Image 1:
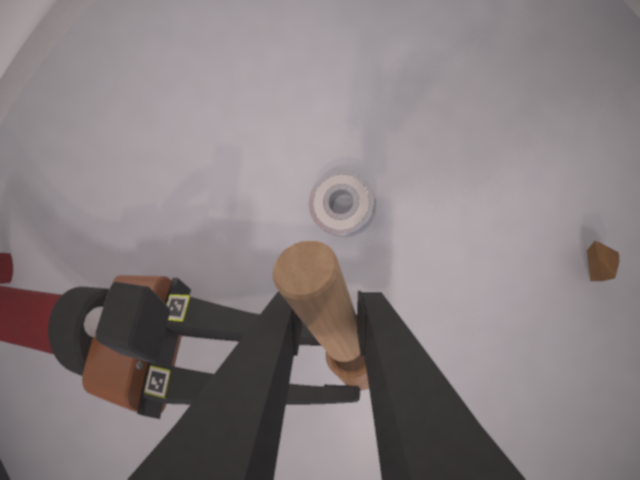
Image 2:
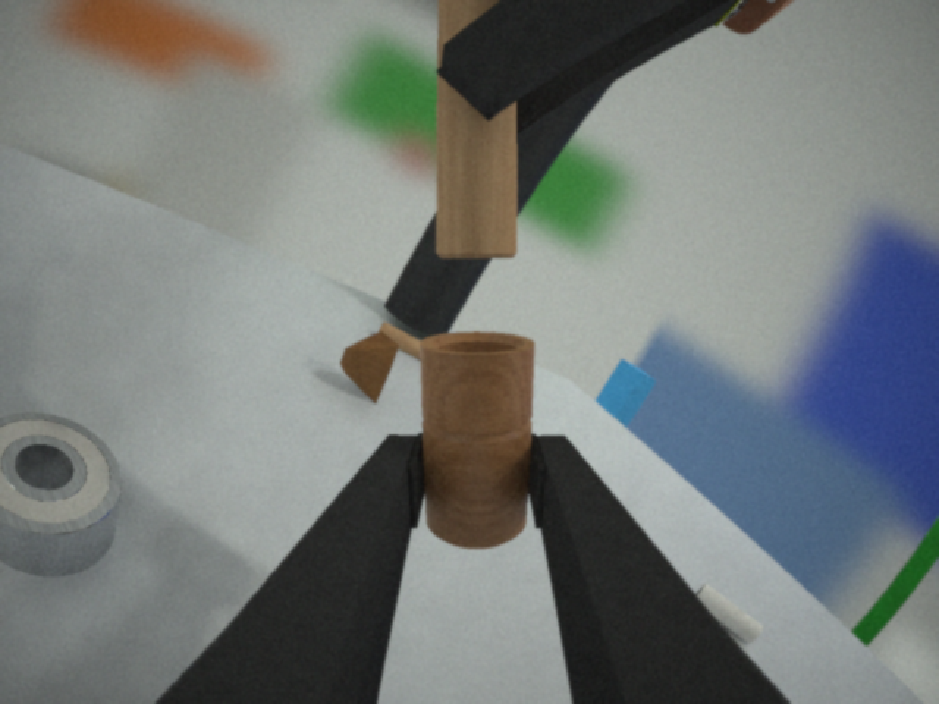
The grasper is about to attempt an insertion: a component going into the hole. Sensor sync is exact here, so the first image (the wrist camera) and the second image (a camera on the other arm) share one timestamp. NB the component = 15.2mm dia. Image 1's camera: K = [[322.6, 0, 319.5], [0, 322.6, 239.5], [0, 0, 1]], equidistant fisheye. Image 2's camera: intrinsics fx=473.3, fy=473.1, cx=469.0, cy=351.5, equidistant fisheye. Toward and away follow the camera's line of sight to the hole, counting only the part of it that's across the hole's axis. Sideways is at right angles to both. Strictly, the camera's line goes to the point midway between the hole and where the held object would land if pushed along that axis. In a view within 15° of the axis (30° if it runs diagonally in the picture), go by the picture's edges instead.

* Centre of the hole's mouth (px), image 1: (350, 353)
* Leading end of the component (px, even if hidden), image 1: (345, 343)
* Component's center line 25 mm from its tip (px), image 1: (333, 321)
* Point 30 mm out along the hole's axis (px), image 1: (339, 332)
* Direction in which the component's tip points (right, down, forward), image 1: [0.22, 0.56, 0.80]
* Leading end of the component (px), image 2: (476, 257)
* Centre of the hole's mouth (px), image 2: (477, 342)
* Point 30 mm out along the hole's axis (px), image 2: (477, 186)
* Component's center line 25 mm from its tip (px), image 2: (476, 129)
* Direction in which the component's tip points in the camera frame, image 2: [0.00, 0.98, 0.22]
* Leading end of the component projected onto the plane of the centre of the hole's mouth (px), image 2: (476, 342)
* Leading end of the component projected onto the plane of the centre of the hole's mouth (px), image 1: (350, 353)
